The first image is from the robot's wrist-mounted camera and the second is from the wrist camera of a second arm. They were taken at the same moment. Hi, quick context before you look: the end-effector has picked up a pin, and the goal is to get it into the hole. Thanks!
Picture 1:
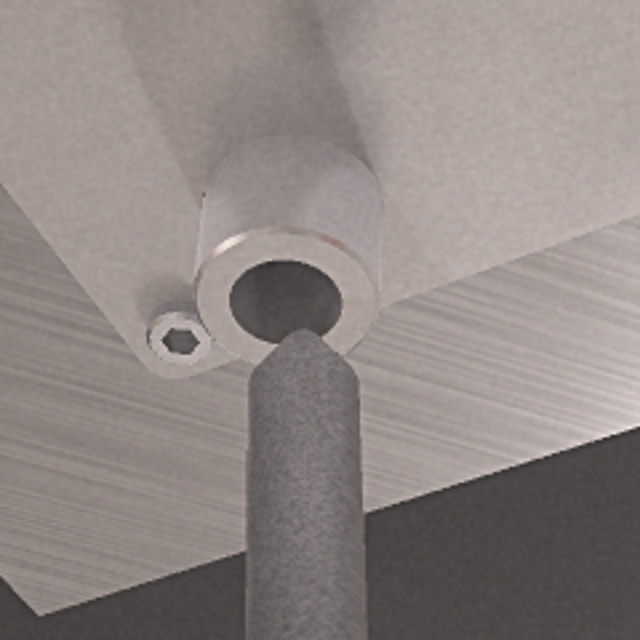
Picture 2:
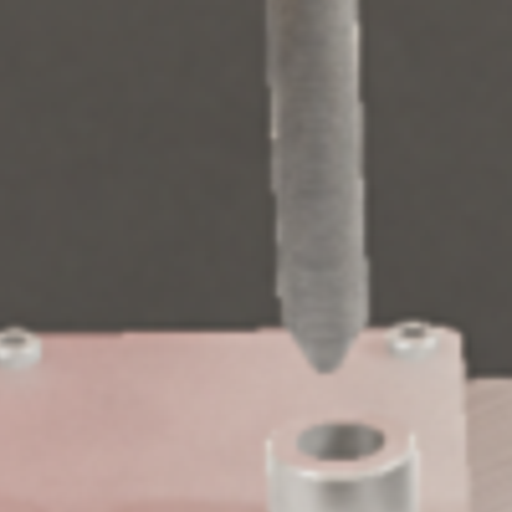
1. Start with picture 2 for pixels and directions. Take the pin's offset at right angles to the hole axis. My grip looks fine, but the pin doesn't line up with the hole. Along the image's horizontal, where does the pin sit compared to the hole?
To the left of it.
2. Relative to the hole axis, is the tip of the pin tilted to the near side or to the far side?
Near side
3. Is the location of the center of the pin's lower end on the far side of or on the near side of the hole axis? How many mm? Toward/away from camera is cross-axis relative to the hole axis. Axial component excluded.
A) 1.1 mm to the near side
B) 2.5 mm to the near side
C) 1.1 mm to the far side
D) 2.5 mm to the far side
D
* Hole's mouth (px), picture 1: (285, 303)
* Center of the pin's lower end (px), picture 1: (302, 342)
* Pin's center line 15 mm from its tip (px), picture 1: (304, 484)
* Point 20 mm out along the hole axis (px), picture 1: (271, 490)
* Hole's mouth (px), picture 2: (340, 441)
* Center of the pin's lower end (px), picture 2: (326, 368)
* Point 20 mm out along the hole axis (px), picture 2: (331, 250)
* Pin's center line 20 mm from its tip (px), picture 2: (318, 168)
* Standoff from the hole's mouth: 6.7 mm
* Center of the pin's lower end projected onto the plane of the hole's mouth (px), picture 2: (329, 430)
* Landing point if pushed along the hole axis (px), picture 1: (307, 283)
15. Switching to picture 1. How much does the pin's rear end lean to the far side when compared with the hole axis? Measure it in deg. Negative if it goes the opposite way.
-1
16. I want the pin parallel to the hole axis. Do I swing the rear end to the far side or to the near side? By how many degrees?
Far side, 1 degree
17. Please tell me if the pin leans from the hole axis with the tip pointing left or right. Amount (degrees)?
Left, 3 degrees
